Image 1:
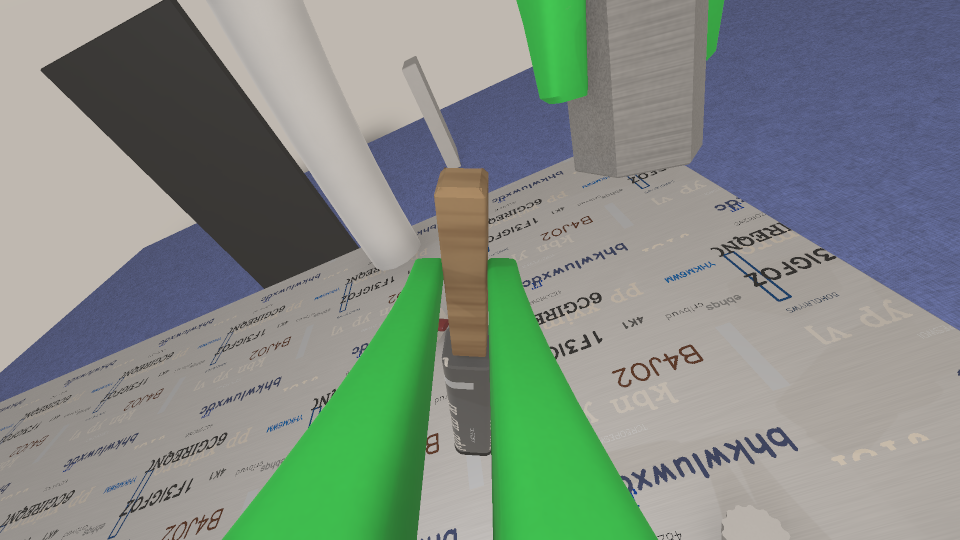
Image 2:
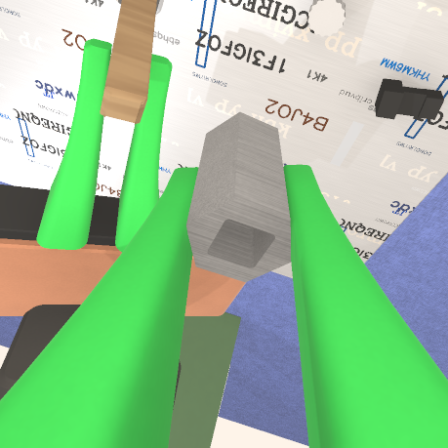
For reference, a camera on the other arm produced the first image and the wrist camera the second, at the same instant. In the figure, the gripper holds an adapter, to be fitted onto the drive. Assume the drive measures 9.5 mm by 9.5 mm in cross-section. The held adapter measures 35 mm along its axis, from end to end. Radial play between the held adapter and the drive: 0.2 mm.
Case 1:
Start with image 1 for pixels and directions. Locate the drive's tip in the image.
[462, 177]
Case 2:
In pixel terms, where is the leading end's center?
[636, 159]
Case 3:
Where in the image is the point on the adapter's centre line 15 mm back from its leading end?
[633, 63]
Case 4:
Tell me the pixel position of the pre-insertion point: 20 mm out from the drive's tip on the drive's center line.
[455, 56]
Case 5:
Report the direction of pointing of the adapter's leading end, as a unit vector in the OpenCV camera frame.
[0.23, 0.87, 0.44]
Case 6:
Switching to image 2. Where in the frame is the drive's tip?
[122, 110]
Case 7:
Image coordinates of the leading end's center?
[243, 148]
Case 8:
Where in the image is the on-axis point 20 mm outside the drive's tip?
[112, 179]
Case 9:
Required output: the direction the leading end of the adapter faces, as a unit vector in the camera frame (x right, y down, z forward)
[0.01, -0.59, 0.81]
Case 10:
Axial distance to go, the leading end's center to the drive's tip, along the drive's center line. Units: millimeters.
3.8 mm
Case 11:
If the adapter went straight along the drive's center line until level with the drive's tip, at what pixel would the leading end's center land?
[242, 137]
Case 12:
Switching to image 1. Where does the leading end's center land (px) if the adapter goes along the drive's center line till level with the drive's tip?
[630, 178]
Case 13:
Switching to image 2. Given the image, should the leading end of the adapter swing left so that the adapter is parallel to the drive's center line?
Yes
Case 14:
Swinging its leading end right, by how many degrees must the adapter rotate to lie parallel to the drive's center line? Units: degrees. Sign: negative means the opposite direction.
-8.1
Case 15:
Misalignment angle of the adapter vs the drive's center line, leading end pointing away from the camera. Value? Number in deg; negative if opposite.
19.6
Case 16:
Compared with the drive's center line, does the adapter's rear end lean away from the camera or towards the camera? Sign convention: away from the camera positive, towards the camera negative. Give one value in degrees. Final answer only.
-19.6
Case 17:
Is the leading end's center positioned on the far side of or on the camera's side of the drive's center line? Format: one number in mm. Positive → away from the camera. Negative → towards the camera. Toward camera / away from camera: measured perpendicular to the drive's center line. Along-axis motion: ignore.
8.5
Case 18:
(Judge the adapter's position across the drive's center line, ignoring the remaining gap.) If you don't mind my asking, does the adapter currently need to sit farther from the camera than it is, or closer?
closer
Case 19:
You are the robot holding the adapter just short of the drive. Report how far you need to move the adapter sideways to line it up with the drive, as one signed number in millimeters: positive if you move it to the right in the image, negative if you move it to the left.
-29.7 mm
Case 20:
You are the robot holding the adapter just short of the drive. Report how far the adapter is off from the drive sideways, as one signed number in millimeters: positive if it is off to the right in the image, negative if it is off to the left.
+29.7 mm
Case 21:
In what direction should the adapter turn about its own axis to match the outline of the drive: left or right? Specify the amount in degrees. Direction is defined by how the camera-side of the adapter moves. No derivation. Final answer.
0.0°
